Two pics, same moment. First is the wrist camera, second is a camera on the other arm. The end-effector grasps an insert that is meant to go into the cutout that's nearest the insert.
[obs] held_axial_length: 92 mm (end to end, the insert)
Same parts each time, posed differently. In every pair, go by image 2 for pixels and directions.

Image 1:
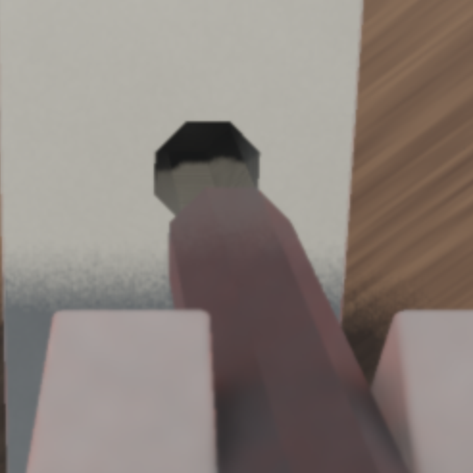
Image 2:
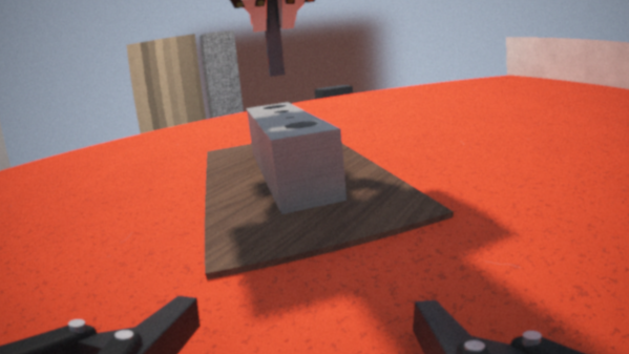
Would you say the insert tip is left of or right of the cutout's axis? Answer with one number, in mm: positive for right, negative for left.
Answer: 0.0
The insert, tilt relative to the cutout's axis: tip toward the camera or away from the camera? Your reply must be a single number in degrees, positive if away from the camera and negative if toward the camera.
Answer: 0.0
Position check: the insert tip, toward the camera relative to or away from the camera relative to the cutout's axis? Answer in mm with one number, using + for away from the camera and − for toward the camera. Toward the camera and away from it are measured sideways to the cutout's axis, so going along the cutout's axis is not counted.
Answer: 0.0
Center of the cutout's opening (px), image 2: (281, 111)
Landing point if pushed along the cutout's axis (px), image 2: (281, 111)
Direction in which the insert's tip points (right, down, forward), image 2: [0.09, 0.95, 0.31]

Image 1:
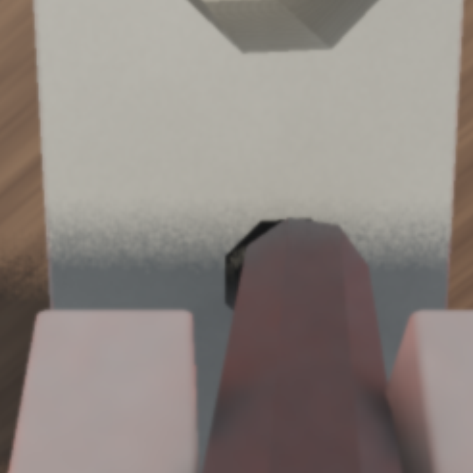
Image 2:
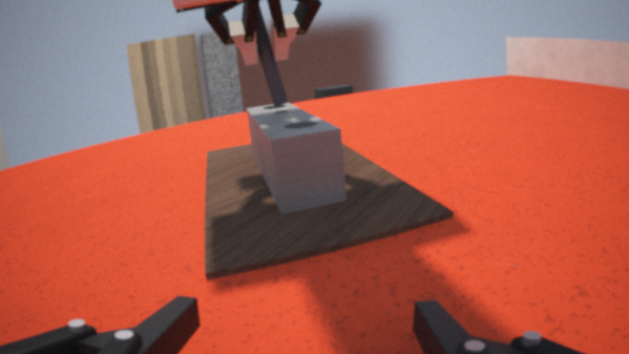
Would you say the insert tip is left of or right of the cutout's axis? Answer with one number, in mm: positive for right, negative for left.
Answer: 0.6
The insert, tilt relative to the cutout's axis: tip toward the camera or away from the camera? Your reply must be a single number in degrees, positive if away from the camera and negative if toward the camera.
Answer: -3.1
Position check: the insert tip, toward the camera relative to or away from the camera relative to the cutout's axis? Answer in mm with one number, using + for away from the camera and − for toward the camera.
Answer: 1.6
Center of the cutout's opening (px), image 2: (281, 111)
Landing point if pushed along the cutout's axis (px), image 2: (282, 111)
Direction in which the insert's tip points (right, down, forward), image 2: [0.27, 0.92, 0.27]

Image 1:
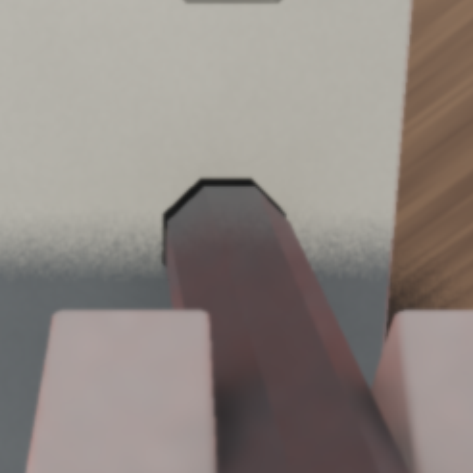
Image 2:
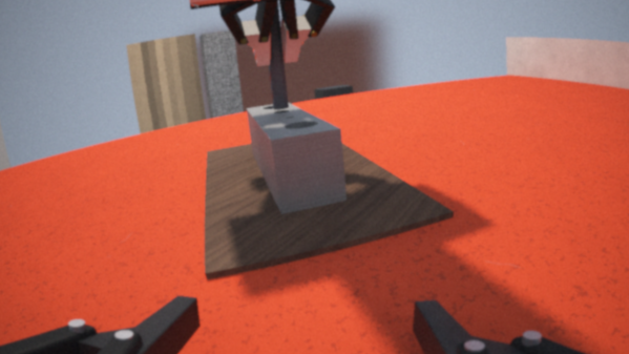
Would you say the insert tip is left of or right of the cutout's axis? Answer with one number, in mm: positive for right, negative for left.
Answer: 0.1
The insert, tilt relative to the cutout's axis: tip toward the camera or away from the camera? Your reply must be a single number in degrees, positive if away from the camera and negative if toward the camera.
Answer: 0.0
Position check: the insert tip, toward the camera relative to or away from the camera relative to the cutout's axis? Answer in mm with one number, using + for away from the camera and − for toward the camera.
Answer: 0.0
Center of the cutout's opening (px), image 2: (281, 111)
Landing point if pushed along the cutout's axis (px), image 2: (281, 111)
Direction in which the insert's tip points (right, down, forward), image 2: [0.08, 0.95, 0.31]
